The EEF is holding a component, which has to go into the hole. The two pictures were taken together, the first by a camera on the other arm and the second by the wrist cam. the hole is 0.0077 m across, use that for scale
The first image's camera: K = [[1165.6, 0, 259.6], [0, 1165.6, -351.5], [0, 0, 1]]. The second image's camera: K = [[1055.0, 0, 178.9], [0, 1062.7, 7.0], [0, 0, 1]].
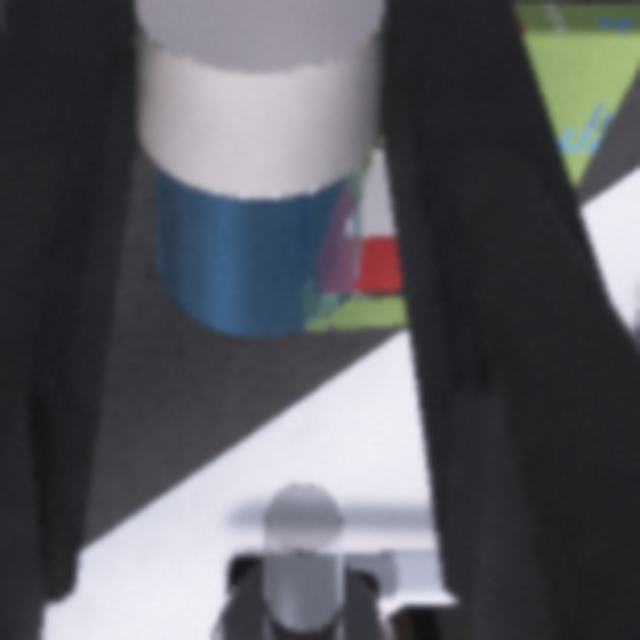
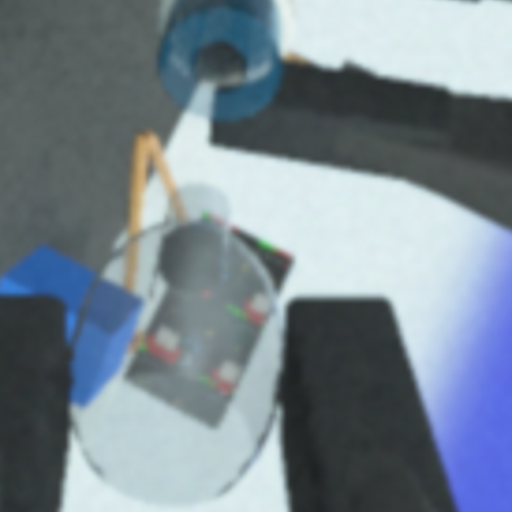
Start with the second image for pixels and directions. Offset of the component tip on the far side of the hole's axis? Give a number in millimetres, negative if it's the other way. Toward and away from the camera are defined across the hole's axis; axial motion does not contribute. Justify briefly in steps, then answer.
The second image: tip at [199, 207], hole at [218, 67]
The first image: tip at [303, 517], hole at [259, 260]
Let g be the gap along the axis, d the offset away from the second image's camera, and s the offset to the right in the second image
s ≈ -0.1 mm
In the second image it looks 15.9 mm out along the axis: 0.45 g + 0.89 d = 15.9
In the first image it looks 20.6 mm out along the axis: 0.76 g - 0.02 d + 0.65 s = 20.6
Solving: g = 27.3 mm, d = 4.1 mm
So: 4.1
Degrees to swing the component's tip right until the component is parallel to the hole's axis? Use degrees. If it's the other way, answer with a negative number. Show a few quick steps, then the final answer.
Tip at [199, 207]
30 mm back along its center line: [169, 406]
If it were straight, that would be at [172, 405]
The difference has a component of 2.5 px left
At about 11.5 px/mm, that's 2.5 / 11.5 = 0.2 mm
Its rear end leans asin(0.2 / 30) = 0° that way
So: 0
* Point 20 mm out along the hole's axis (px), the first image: [259, 453]
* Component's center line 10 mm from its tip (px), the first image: [303, 604]
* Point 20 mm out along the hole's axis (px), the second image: [208, 143]
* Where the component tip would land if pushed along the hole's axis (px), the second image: [214, 93]
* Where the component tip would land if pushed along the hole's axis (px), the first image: [306, 258]
